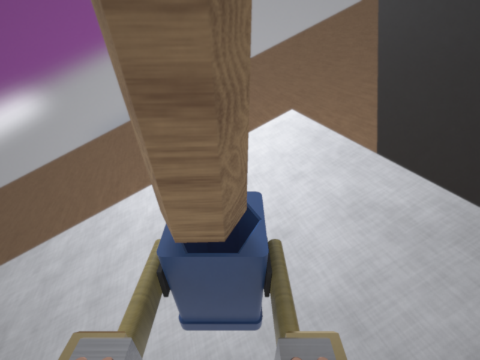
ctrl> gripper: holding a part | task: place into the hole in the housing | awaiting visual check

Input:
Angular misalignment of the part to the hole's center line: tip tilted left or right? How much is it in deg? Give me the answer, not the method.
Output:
0 deg

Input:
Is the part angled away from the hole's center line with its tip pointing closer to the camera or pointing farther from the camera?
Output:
farther

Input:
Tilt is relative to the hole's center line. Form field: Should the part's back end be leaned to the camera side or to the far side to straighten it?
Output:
The back end should be leaned 2° to the far side.

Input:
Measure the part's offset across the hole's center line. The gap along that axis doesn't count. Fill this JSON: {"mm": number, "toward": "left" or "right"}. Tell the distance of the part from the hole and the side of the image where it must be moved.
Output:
{"mm": 5, "toward": "right"}

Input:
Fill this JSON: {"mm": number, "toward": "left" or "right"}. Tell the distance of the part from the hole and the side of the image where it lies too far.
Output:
{"mm": 5, "toward": "left"}
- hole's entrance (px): (216, 219)
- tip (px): (203, 210)
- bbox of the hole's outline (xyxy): [174, 194, 257, 251]
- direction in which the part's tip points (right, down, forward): [0.00, 0.77, 0.64]

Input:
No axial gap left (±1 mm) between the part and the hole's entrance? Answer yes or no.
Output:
no
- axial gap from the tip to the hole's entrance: 7 mm
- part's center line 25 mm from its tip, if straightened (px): (197, 165)
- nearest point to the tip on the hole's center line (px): (215, 209)
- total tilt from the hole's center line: 2 deg
